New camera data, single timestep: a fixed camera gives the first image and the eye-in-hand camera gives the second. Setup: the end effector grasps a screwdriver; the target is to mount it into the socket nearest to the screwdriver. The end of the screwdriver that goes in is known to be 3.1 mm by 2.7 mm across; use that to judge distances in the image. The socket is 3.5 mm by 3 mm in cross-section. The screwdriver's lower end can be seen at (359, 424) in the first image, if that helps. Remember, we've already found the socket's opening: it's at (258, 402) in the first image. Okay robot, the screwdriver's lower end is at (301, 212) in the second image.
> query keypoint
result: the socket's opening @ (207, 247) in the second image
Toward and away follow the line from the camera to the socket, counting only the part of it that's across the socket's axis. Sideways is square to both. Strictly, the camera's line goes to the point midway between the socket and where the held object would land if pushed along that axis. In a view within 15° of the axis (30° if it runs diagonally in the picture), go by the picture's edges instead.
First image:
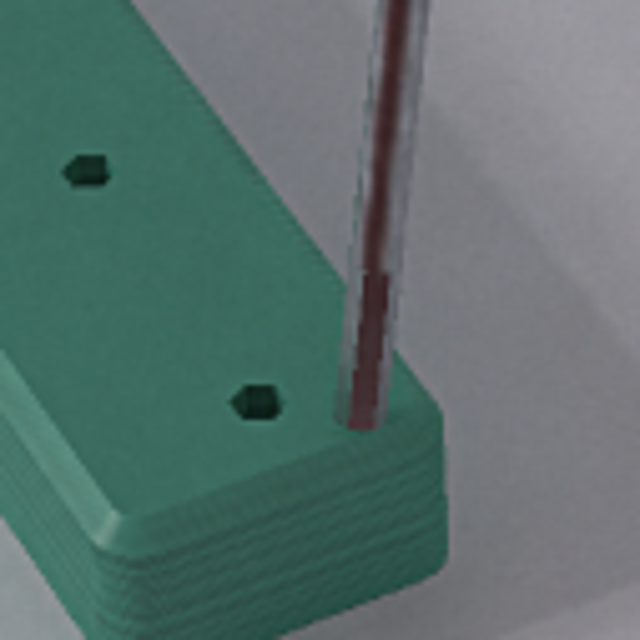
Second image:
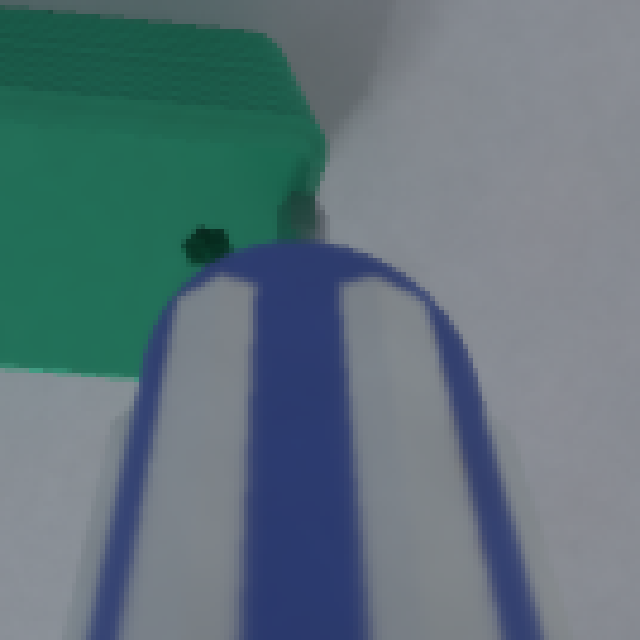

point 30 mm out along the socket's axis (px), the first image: (229, 18)

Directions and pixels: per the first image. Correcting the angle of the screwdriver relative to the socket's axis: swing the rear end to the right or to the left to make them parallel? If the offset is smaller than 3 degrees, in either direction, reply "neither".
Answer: left

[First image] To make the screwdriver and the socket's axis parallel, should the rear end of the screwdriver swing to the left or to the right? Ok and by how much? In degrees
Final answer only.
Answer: 9 degrees left

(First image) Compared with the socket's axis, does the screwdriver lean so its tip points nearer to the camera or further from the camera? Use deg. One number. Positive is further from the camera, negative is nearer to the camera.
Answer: -25
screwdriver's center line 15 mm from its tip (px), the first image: (384, 182)
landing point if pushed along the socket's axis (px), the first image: (359, 433)
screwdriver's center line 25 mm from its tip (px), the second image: (305, 325)
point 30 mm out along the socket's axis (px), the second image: (337, 589)
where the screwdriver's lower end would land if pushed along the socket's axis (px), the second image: (298, 205)

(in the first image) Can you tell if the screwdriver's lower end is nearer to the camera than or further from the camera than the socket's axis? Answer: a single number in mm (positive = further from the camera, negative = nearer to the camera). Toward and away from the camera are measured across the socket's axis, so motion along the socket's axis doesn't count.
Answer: -3

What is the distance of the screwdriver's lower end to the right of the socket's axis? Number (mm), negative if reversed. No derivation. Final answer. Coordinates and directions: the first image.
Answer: +6

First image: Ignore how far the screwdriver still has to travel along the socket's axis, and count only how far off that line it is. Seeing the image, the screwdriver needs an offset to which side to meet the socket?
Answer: The left
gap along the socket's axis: 1 mm
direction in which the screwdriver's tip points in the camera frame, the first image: [-0.12, 0.94, 0.32]

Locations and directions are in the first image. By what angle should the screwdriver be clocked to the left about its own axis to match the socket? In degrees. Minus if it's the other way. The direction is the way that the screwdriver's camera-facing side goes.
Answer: +7

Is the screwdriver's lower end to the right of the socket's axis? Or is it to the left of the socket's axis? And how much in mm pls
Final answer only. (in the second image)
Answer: 7 mm right

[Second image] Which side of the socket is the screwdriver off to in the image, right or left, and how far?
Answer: Right, 7 mm

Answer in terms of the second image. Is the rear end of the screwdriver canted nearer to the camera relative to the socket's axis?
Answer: yes

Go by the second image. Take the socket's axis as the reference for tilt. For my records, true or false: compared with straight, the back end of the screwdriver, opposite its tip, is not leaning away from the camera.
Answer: True
